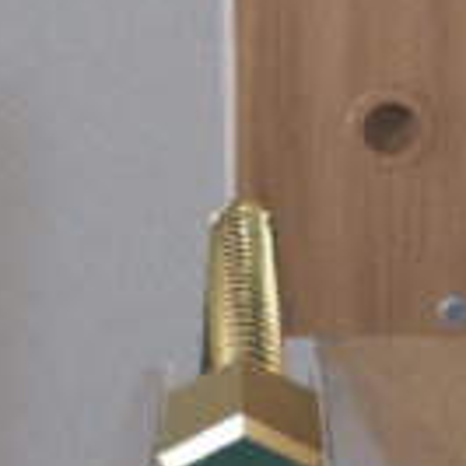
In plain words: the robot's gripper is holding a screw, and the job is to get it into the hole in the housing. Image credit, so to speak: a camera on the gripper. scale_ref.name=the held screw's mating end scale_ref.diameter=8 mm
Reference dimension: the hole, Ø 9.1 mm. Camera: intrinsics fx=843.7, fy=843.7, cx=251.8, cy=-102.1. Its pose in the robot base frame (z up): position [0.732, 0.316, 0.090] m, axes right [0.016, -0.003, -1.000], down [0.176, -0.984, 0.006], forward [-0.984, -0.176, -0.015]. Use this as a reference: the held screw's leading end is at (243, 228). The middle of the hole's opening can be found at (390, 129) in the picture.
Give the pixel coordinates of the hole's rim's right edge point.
(418, 123)

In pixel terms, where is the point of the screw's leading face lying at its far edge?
(249, 256)

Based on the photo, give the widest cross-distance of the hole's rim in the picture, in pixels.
58

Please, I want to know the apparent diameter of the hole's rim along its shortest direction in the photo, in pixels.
53

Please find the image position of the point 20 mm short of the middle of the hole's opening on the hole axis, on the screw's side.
(416, 195)

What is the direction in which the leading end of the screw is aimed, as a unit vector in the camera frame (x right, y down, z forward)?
[-0.01, -0.18, 0.98]

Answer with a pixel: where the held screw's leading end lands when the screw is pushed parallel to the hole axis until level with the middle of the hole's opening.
(241, 111)

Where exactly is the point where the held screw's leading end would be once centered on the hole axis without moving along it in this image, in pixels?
(438, 251)

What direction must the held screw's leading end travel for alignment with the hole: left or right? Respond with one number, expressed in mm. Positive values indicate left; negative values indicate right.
-22

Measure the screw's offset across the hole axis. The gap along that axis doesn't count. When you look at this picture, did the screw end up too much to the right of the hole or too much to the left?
left

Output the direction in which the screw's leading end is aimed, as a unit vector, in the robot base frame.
[-1.00, 0.00, -0.01]

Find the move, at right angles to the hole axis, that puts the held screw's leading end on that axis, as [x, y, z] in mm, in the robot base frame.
[0.0, -3.3, -23.4]

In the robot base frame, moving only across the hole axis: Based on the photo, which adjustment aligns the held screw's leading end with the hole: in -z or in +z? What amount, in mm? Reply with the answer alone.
23 mm -z

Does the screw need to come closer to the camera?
No.

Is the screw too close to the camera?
Yes.

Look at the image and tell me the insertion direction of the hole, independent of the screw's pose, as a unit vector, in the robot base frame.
[-1.00, 0.00, 0.00]

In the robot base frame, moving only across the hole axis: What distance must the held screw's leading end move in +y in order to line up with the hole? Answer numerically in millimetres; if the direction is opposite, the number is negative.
-3
